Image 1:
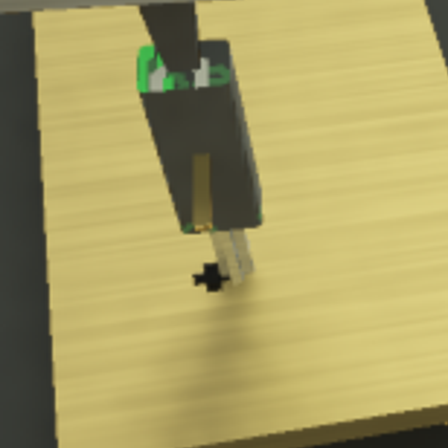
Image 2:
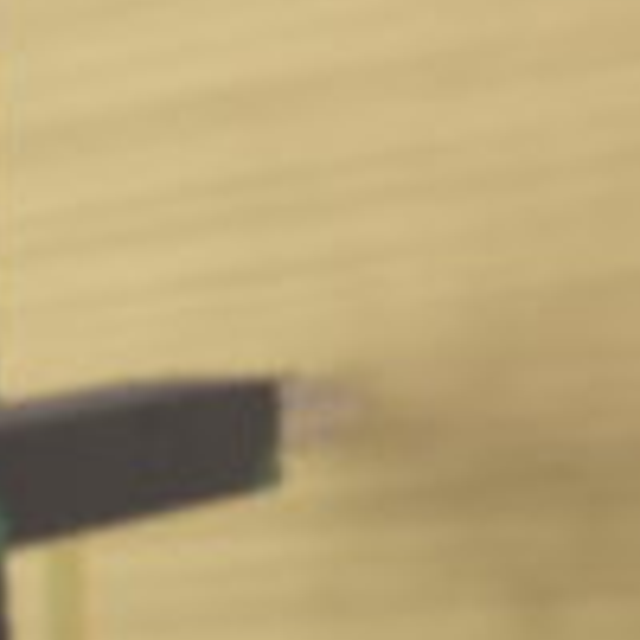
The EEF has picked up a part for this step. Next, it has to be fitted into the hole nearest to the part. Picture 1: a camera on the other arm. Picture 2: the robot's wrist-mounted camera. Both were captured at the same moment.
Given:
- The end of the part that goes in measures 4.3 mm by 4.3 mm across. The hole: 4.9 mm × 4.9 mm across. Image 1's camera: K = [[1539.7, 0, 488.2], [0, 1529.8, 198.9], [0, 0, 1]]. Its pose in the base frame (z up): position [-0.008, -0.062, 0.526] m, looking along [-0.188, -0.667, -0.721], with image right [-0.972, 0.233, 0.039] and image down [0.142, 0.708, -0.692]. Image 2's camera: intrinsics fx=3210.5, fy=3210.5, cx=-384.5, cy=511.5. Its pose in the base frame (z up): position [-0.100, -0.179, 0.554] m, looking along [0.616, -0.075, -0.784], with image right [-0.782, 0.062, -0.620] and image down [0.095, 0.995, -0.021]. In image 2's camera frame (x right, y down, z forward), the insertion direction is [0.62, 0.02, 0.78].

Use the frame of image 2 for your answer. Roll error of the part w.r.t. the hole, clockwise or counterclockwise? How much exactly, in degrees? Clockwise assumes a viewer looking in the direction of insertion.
clockwise, 7°

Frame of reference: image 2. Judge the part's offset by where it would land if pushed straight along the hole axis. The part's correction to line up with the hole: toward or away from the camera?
Away

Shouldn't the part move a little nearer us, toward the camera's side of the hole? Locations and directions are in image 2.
No

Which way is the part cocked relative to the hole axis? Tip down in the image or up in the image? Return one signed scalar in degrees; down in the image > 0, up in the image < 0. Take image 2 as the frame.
-9

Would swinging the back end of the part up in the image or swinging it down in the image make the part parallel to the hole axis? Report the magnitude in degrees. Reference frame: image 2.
up, 9°

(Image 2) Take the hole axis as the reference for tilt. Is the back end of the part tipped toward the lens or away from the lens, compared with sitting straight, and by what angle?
Away from the lens, 3°
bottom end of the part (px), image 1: (237, 271)
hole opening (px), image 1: (212, 277)
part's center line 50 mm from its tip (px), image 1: (171, 17)
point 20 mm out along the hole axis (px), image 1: (198, 170)
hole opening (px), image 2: (285, 414)
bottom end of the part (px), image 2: (330, 407)
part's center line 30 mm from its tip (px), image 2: (55, 463)
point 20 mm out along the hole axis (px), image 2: (126, 398)
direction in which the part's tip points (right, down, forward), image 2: [0.67, -0.13, 0.74]
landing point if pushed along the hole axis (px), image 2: (333, 408)
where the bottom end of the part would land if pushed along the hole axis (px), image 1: (238, 273)

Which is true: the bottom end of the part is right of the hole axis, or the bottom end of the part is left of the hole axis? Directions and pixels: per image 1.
right

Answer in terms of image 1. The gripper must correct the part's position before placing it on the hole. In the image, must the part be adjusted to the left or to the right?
To the left

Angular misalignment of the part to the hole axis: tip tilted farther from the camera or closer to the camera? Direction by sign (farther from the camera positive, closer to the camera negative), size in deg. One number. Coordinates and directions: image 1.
+8
